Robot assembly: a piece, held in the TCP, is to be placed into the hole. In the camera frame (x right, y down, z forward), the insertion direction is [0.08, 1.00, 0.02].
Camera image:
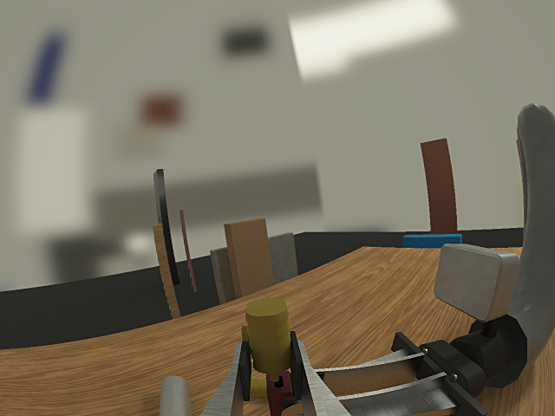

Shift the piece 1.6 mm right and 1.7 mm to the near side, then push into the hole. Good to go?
Not yet. That move goes the wrong way. Shift the piece 1.6 mm right and 1.7 mm to the far side. Then slide it straight in.
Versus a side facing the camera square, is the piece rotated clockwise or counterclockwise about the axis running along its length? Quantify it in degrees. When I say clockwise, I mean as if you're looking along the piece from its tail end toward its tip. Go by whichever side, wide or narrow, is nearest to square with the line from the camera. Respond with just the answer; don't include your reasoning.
clockwise, 2 deg
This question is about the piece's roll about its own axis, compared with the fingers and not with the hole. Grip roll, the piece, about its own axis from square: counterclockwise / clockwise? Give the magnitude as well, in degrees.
0 deg
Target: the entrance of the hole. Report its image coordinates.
[278, 381]
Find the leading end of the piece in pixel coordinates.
[274, 376]
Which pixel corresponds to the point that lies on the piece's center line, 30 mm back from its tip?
[268, 326]
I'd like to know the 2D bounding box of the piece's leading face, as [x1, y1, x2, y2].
[270, 370, 278, 381]
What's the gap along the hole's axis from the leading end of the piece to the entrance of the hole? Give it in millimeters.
5.8 mm
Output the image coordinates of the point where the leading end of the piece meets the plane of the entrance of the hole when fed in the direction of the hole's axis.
[275, 384]
